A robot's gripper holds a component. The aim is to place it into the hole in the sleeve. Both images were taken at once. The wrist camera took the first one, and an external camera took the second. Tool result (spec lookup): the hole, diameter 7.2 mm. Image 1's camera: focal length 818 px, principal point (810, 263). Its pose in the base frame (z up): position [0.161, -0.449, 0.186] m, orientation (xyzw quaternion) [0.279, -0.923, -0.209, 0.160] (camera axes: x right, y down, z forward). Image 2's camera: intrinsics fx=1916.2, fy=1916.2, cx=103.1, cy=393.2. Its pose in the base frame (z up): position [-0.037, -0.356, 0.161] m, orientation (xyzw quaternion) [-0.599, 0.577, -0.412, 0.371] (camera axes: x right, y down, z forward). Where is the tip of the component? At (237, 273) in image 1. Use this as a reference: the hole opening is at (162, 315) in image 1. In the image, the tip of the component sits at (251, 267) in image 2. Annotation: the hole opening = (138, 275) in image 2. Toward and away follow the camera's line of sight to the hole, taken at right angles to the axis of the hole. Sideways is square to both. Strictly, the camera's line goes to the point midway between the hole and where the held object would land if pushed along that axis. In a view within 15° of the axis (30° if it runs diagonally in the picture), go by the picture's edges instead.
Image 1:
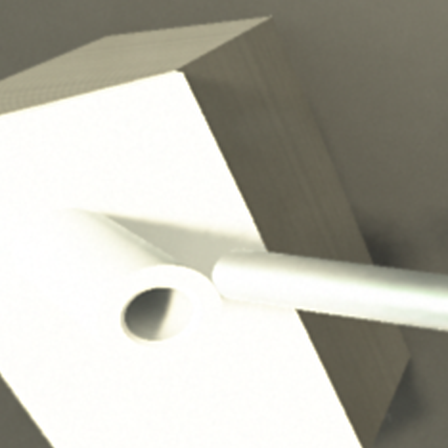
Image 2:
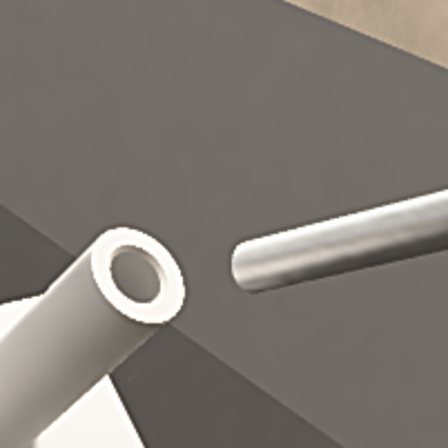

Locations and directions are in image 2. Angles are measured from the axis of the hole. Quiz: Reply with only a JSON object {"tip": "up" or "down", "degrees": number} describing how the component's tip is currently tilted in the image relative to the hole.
{"tip": "up", "degrees": 17.9}

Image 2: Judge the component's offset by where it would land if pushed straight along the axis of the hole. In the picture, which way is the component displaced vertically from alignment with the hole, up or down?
Down

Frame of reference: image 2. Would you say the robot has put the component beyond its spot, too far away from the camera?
Yes
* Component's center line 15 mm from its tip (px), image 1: (339, 287)
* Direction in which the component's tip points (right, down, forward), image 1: [-0.96, -0.10, 0.26]
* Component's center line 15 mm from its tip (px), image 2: (340, 246)
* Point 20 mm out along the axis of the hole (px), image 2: (230, 187)
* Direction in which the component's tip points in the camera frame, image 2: [-0.59, 0.10, 0.80]
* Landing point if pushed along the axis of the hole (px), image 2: (198, 314)
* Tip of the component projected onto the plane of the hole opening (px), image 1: (199, 251)

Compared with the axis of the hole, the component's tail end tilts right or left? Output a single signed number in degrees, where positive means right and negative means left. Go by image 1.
20.5

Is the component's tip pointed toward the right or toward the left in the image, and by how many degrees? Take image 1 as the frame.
Toward the left, 20.5°
